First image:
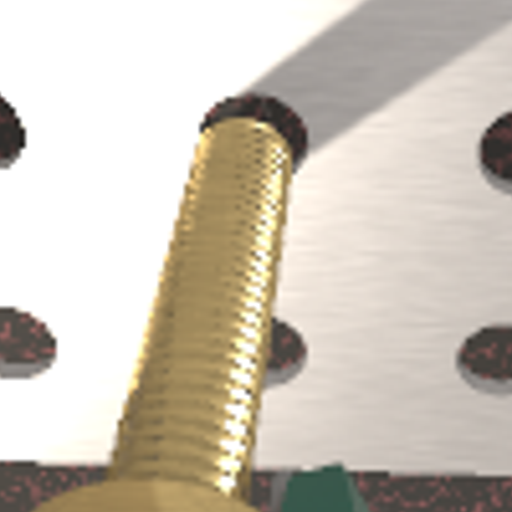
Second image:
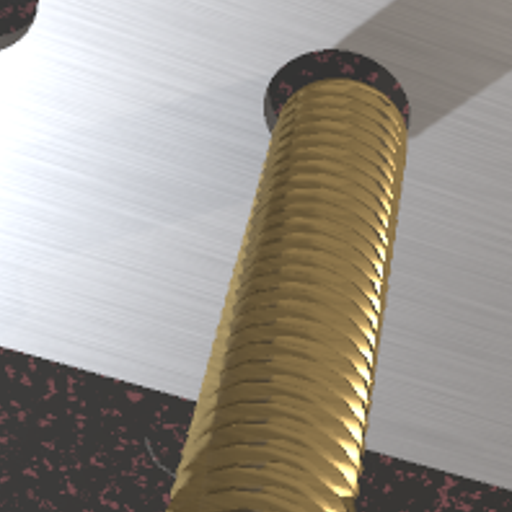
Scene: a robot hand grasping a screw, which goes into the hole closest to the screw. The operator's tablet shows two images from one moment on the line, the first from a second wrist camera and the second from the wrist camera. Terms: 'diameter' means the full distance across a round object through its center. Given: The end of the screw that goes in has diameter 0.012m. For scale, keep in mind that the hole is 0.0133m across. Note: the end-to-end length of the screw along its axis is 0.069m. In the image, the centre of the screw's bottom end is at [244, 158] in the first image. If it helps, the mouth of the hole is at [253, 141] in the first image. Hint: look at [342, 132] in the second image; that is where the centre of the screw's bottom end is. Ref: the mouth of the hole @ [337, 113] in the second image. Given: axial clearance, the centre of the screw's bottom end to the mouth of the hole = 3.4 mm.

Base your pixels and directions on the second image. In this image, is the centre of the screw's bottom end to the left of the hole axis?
No
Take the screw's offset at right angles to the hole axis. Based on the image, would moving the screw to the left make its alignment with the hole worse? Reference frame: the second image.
No
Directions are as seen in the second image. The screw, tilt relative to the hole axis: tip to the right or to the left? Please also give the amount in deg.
Right, 0.1°
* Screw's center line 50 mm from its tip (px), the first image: [178, 479]
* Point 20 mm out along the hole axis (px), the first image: [234, 238]
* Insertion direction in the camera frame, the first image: [-0.02, -0.55, 0.83]
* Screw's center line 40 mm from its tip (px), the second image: [277, 444]
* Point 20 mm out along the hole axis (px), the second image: [308, 243]
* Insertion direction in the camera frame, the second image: [-0.02, -0.56, 0.83]
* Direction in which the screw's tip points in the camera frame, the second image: [-0.02, -0.55, 0.83]
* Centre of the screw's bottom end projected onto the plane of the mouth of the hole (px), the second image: [346, 112]
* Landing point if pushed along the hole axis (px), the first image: [247, 143]
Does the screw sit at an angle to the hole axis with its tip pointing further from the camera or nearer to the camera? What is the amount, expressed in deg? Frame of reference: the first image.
Nearer, 0.2°
